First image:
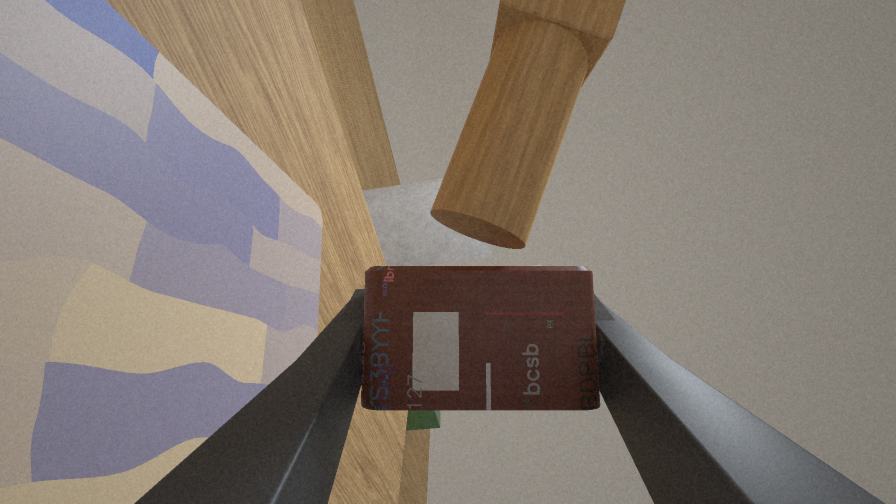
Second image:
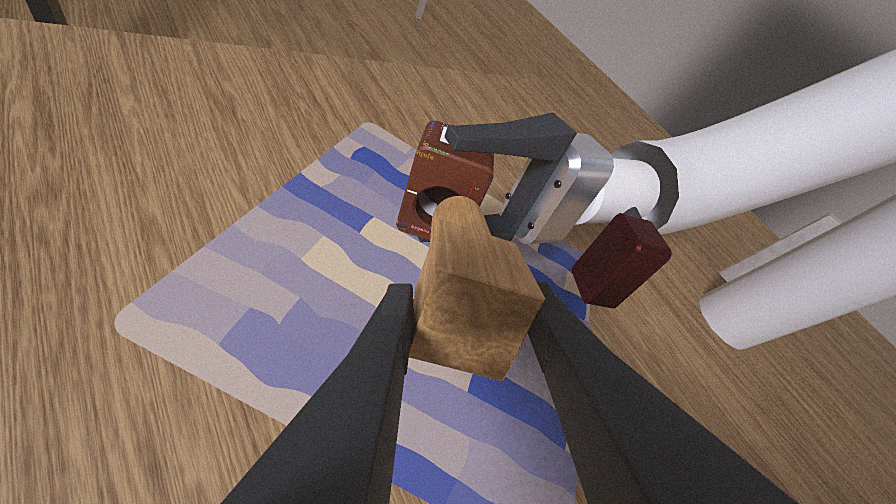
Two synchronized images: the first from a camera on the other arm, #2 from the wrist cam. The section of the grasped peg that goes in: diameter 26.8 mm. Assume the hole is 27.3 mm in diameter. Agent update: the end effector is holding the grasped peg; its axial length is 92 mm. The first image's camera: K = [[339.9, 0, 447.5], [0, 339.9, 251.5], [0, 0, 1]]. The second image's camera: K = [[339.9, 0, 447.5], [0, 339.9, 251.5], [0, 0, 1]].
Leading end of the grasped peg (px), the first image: (476, 230)
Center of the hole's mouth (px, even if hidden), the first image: (459, 271)
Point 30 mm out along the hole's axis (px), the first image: (458, 173)
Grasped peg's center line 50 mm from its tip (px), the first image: (536, 68)
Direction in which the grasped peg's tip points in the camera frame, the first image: [-0.35, 0.93, -0.12]
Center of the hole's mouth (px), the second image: (439, 210)
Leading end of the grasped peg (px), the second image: (457, 221)
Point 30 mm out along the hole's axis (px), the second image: (432, 247)
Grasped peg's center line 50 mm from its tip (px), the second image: (463, 262)
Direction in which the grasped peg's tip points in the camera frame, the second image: [-0.02, -0.39, 0.92]
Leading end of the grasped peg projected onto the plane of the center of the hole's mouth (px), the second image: (459, 209)
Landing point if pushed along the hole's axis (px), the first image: (477, 268)

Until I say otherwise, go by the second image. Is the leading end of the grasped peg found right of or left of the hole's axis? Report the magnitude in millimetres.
Right, 10.4 mm

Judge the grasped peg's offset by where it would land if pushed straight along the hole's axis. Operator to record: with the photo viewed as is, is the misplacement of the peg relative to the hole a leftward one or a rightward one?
Rightward

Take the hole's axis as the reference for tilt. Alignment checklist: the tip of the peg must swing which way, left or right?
right

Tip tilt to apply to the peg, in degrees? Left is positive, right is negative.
-4°

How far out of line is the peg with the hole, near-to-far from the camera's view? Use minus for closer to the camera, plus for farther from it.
-2.7 mm

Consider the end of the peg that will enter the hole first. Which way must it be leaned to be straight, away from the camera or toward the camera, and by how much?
Toward the camera, 20°
